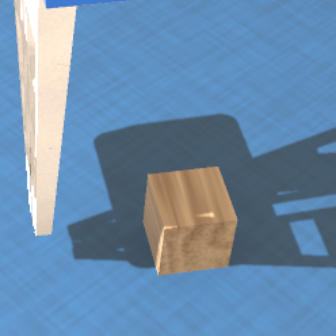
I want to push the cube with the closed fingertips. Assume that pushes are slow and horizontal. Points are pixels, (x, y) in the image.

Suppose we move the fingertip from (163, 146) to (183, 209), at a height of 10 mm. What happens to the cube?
It slides along with almost no turn.
